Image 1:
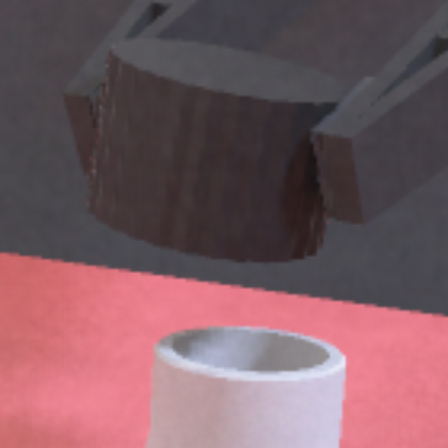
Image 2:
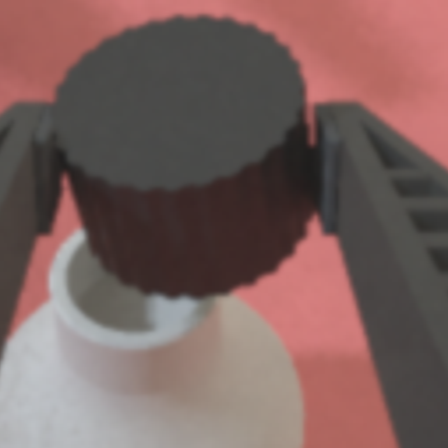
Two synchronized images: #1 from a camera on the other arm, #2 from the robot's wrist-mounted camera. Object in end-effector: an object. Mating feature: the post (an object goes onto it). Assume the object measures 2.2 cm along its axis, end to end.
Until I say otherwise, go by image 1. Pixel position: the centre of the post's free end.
(250, 350)
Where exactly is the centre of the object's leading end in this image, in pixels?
(204, 222)
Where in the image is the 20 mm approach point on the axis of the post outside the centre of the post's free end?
(259, 209)
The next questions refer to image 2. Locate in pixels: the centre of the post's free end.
(136, 273)
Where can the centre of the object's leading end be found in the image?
(198, 206)
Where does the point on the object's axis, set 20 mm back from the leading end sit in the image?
(178, 104)
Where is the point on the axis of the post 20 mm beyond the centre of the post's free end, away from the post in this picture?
(131, 185)
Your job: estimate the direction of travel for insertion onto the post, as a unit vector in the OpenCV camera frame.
[0.00, 0.72, 0.69]
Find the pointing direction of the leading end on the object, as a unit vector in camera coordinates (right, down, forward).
[0.14, 0.71, 0.69]
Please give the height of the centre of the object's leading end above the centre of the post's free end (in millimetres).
17 mm
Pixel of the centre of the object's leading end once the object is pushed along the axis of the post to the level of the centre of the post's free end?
(197, 277)
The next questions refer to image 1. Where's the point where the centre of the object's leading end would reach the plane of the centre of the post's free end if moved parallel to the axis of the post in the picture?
(198, 336)
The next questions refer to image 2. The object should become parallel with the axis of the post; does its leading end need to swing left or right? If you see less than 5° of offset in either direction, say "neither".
left
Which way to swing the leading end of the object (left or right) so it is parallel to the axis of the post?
left
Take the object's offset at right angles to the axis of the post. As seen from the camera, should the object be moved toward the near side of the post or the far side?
far
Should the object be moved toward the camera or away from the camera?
away from the camera
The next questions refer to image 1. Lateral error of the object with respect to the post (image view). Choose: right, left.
Left
